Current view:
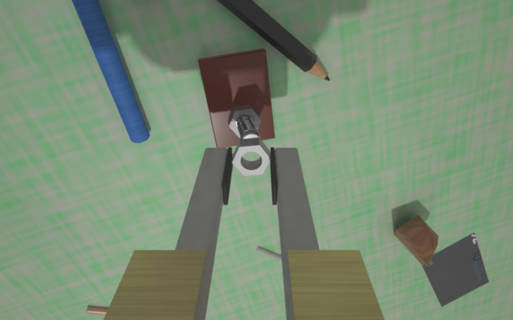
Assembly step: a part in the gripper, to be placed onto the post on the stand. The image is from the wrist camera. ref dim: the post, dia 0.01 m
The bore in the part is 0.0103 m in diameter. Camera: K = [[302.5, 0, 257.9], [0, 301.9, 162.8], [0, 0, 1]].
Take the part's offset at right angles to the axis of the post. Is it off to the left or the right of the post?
left

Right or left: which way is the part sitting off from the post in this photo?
left

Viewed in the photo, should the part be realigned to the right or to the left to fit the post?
Right

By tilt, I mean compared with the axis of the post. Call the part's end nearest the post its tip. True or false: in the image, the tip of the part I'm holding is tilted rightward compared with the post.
True

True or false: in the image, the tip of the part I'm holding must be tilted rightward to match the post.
False

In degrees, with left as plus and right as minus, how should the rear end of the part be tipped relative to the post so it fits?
-10°

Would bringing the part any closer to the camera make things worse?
No

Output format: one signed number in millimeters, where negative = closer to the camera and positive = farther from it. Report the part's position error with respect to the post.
4.9
